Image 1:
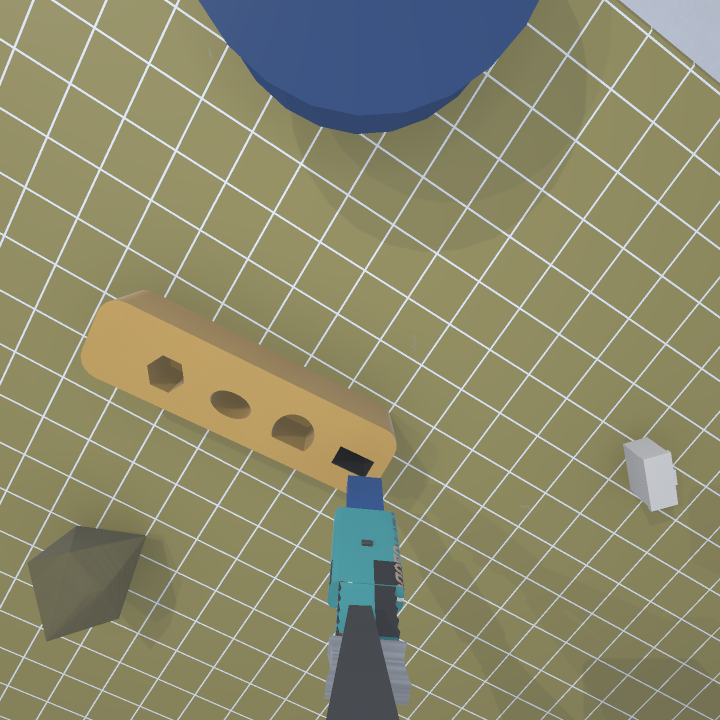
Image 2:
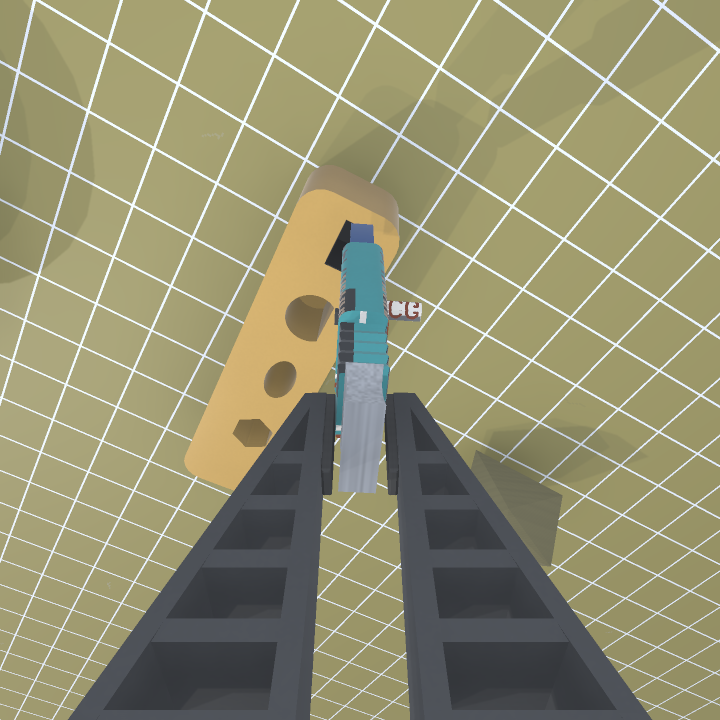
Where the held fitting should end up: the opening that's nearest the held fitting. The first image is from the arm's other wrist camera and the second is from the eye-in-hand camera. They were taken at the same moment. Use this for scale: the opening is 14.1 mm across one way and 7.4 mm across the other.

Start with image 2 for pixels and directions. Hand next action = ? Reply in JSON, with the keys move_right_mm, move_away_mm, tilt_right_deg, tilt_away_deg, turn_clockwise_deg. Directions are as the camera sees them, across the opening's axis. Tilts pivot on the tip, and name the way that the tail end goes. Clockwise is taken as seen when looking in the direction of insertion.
{"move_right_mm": -3.3, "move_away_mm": 4.7, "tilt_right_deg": -3, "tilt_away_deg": -1, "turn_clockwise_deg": 22}

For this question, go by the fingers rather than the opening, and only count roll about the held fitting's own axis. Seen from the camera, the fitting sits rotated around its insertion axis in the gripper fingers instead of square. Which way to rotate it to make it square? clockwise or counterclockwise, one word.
counterclockwise

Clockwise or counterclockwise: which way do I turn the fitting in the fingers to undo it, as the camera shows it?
counterclockwise
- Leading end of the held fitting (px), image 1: (363,482)
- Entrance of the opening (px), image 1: (352,462)
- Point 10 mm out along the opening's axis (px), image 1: (353,475)
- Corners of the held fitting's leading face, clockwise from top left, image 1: (348,475), (380,478), (378,490), (347,487)
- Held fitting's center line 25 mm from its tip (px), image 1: (364,527)
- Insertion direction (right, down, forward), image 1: [-0.03, -0.27, 0.96]
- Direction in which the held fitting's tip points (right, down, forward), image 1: [0.00, -0.31, 0.95]
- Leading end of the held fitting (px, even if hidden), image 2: (360,245)
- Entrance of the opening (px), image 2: (347,248)
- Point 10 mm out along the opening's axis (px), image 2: (345,262)
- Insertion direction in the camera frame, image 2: [0.05, -0.54, 0.84]
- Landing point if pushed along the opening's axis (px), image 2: (361,234)
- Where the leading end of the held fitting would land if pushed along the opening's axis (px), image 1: (363,471)

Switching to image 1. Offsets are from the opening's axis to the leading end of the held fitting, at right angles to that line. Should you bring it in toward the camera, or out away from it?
In toward the camera

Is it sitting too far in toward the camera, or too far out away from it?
Too far out away from it
